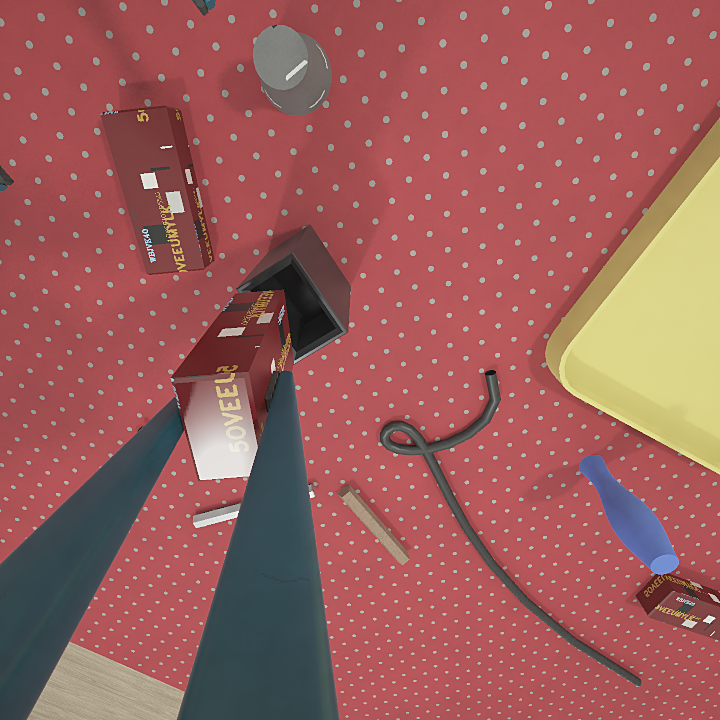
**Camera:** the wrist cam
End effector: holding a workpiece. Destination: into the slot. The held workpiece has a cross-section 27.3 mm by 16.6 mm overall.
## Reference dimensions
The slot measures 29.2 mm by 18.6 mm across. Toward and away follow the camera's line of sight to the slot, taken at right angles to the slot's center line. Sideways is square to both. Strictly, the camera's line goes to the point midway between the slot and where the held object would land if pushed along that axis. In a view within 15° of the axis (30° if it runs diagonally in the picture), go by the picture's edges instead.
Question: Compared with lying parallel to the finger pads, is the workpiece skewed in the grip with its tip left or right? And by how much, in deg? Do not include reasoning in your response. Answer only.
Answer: 0°
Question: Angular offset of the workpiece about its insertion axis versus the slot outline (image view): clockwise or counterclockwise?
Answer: clockwise
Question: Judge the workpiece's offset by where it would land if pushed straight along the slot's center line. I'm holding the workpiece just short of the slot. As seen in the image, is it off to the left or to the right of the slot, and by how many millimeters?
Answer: To the left, 6.2 mm
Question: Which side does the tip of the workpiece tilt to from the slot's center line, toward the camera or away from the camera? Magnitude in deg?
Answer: Away, 1°
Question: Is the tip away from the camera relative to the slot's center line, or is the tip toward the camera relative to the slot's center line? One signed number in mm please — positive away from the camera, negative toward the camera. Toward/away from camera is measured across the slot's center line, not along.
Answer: +6.8
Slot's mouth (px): x=293, y=311
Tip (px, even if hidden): x=266, y=328
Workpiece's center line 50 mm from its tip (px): x=237, y=394
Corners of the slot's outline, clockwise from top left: x=248, y=292, x=290, y=264, x=335, y=330, x=295, y=354
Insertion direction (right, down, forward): [0.00, -0.42, 0.91]
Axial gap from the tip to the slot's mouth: 8.6 mm
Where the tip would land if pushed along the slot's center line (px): x=270, y=319
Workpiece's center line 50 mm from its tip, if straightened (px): x=230, y=396
